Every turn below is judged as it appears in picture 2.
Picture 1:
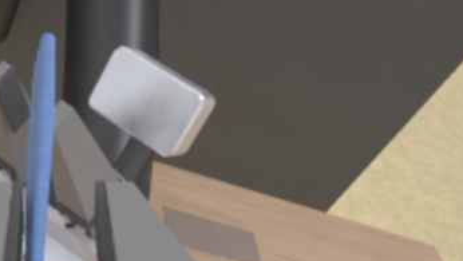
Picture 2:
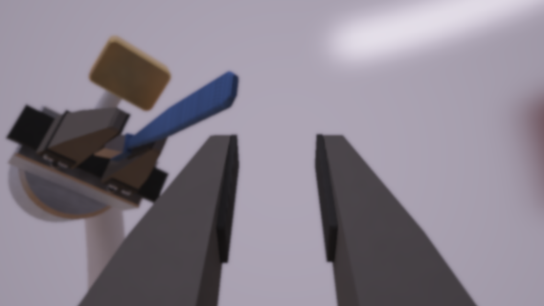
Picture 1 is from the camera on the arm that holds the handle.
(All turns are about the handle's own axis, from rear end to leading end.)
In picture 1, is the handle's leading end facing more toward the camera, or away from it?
Away
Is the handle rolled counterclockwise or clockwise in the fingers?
Counterclockwise
